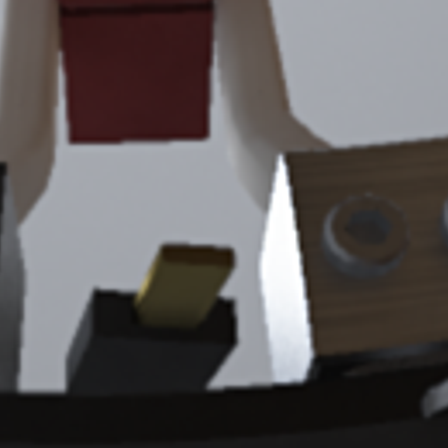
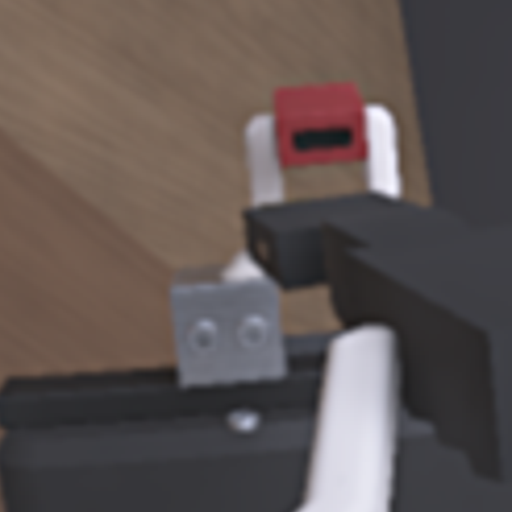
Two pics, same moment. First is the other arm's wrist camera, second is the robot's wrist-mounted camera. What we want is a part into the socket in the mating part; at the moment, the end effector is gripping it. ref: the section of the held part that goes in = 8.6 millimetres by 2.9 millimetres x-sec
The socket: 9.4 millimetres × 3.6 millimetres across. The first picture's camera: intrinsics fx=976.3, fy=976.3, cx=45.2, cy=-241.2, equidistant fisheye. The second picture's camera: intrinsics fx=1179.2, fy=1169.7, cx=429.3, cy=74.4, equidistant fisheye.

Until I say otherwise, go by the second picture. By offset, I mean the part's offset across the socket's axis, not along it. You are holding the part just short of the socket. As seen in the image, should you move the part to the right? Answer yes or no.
Yes

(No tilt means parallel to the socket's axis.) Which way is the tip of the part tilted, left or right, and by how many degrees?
Left, 11 degrees

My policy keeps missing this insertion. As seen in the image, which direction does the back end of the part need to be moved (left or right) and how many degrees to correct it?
Left, 11 degrees

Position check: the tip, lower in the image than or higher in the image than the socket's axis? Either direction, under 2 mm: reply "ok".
lower

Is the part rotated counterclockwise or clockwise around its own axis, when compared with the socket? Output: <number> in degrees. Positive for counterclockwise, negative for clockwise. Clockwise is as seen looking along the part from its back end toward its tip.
0

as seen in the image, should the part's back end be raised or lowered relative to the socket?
it should be lowered.

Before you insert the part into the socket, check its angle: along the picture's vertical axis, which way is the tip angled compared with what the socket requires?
Down
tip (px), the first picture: (199, 254)
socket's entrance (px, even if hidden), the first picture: (137, 117)
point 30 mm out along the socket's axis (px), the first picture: (139, 289)
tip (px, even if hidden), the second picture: (286, 209)
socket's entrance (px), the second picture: (322, 138)
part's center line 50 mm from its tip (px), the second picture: (399, 272)
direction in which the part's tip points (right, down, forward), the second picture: [-0.34, -0.02, 0.94]
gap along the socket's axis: 16.2 mm
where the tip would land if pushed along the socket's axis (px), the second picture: (283, 179)
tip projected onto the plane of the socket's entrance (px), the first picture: (204, 154)

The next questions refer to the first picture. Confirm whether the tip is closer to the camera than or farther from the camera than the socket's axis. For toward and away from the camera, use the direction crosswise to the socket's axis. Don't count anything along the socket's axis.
closer

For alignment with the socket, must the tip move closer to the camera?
no
